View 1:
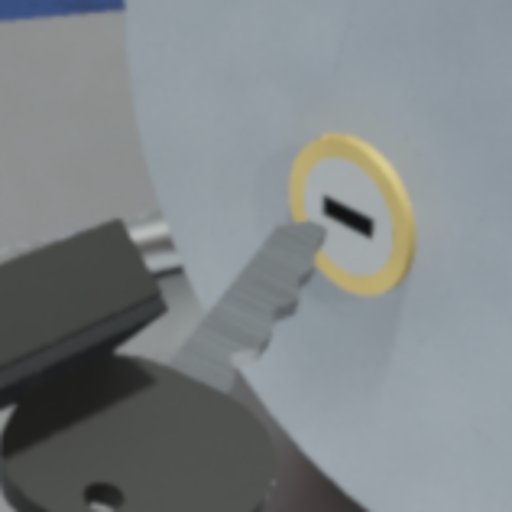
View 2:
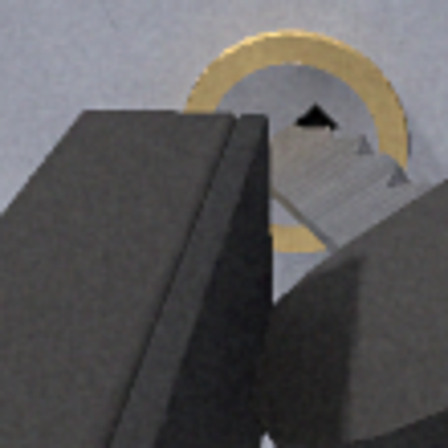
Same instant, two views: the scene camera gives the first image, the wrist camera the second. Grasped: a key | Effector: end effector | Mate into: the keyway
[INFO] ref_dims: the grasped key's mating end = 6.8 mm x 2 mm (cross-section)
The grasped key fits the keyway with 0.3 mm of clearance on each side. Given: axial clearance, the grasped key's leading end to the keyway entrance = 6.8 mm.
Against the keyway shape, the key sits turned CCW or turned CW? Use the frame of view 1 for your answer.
CW
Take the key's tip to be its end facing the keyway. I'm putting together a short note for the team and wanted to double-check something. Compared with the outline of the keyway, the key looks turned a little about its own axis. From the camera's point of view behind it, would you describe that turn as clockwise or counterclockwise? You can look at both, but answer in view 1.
Clockwise
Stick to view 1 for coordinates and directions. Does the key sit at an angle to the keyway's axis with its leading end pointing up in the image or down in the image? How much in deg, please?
18° up
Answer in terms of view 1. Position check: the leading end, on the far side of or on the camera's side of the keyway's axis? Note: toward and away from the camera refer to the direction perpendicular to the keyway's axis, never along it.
Camera's side
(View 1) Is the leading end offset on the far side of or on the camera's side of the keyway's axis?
Camera's side
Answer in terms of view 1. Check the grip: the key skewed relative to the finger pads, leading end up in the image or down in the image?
Up
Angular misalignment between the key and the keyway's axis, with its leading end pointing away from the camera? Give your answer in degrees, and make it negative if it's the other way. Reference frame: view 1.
11
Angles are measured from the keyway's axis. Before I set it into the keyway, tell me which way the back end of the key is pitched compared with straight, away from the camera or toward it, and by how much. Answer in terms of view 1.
Toward the camera by 11°
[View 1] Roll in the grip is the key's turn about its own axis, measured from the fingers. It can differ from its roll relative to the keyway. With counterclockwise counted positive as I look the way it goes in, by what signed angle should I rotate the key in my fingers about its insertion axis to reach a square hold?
-30°
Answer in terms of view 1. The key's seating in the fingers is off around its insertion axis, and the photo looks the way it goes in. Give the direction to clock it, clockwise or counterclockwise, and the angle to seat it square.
clockwise, 30°
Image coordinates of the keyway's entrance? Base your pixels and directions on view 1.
[348, 216]
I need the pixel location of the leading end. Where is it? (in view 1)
[316, 231]
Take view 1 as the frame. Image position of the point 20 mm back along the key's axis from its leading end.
[232, 340]
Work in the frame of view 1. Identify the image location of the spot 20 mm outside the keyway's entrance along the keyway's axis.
[209, 281]
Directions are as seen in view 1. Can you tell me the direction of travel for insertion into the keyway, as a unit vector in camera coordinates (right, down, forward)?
[0.73, -0.36, 0.58]
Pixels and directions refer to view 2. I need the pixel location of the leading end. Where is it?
[287, 142]
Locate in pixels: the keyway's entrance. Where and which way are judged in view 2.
[292, 146]
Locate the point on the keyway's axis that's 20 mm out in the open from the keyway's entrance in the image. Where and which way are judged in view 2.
[262, 249]
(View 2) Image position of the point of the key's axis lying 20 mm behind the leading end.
[363, 201]
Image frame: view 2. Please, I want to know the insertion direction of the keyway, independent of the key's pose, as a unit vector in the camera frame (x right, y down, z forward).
[-0.08, -0.32, 0.95]
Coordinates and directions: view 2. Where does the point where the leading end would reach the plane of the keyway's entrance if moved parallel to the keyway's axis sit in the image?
[297, 111]
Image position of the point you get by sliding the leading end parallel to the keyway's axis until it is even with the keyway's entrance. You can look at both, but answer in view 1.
[363, 209]
